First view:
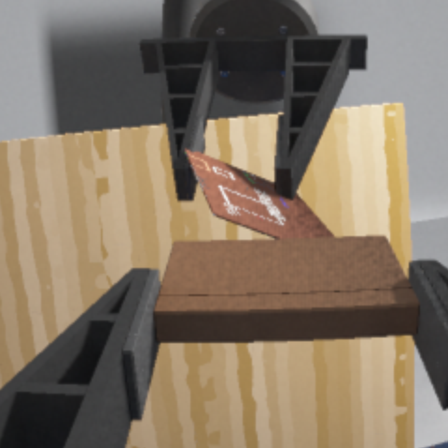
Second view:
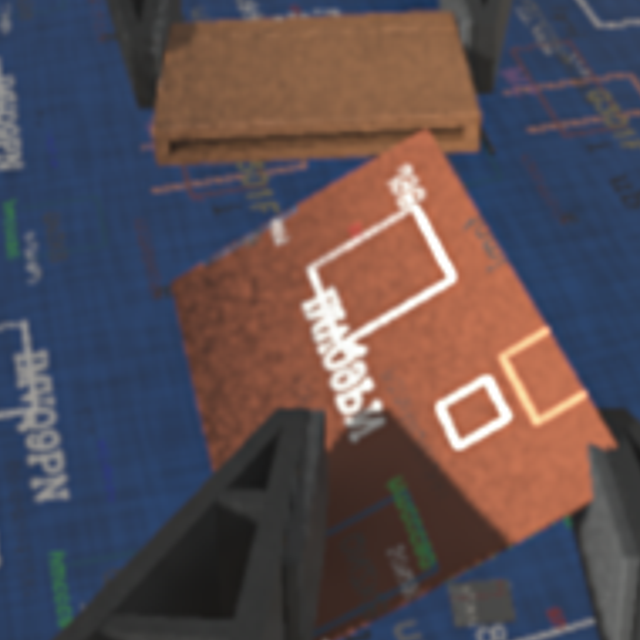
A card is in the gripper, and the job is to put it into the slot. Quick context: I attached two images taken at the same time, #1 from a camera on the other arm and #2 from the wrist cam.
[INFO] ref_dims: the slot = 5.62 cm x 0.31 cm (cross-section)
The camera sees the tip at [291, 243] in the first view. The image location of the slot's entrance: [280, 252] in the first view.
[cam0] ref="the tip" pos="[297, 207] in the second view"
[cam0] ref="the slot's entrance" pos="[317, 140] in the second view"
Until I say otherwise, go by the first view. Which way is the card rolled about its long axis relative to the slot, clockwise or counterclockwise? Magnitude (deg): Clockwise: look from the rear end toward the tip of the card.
27 degrees counterclockwise

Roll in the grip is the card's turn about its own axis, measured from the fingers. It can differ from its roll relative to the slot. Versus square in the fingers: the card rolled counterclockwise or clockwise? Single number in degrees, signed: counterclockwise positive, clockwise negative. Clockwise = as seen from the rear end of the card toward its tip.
27

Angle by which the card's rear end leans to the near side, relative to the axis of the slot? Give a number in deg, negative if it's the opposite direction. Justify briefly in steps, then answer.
Tip at [291, 243]
50 mm back along its center line: [258, 195]
If it were straight, that would be at [284, 194]
The difference has a component of 3.7 px to the near side
At about 2.48 px/mm, that's 3.7 / 2.48 = 1.5 mm
Its rear end leans asin(1.5 / 50) = 2° that way, so its tip points to the far side
Answer: 2

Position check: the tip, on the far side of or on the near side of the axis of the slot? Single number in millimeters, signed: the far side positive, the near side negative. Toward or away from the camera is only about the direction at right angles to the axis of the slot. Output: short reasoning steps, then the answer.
The first view: tip at [291, 243], slot at [280, 252]
The second view: tip at [297, 207], slot at [317, 140]
Let g be the gap along the axis, d the offset away from the first view's camera, and s the offset to the right in the first view
s ≈ 3.6 mm
In the first view it looks 2.3 mm out along the axis: 0.39 g - 0.92 d + 0.02 s = 2.3
In the second view it looks 11.7 mm out along the axis: 0.53 g + 0.84 d - 0.09 s = 11.7
Solving: g = 15.9 mm, d = 4.3 mm
Answer: 4.3

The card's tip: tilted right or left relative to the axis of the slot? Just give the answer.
right

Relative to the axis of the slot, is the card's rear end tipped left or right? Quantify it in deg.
12 degrees left
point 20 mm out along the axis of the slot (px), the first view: [277, 227]
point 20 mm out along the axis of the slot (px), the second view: [320, 201]
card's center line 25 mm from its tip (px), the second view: [330, 291]
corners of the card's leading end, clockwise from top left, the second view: [176, 277], [419, 131], [421, 134], [179, 280]
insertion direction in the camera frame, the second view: [-0.06, -0.55, 0.83]
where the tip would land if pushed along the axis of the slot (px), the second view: [296, 158]
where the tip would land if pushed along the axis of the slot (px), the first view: [294, 264]

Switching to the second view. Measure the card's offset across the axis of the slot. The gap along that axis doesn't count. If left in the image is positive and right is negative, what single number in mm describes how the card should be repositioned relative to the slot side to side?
-4.0 mm

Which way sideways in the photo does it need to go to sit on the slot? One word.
right
